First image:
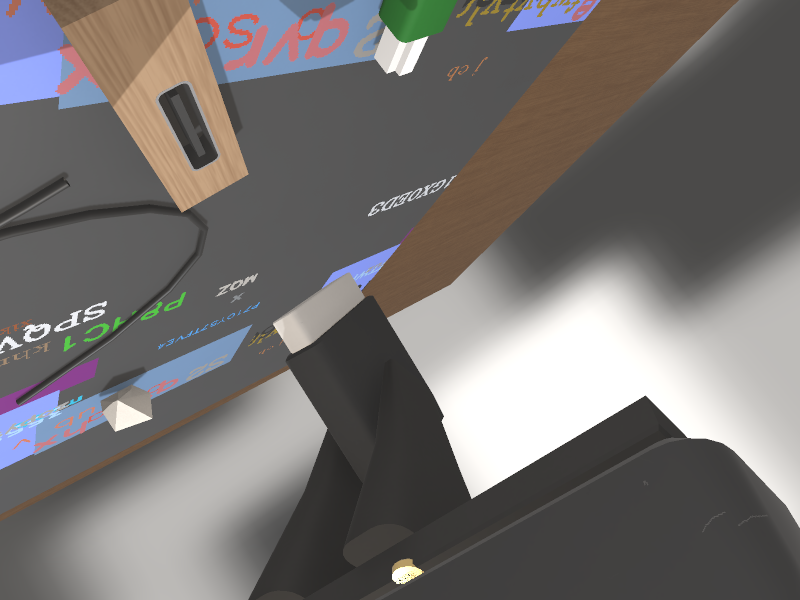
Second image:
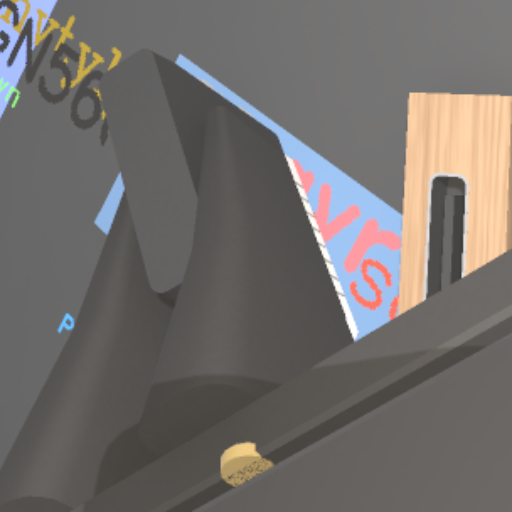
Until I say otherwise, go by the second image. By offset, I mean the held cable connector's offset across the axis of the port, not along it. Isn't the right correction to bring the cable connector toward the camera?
Yes
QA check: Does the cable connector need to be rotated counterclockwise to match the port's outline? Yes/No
No
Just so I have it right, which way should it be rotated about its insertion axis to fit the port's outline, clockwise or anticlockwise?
Clockwise
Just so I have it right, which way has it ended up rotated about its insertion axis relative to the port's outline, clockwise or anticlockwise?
Anticlockwise
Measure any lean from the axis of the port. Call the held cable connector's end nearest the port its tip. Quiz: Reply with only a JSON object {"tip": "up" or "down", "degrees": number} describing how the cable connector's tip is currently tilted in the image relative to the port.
{"tip": "down", "degrees": 16.4}
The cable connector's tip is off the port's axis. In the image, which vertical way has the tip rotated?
Down
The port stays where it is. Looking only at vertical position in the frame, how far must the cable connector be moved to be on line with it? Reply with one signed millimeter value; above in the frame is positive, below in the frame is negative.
-4.8 mm
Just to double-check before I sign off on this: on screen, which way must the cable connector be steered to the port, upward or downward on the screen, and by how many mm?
Downward, 4.8 mm
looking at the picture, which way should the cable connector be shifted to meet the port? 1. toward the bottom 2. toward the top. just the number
1
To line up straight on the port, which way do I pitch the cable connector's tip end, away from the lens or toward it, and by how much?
Toward the lens, 4.3°
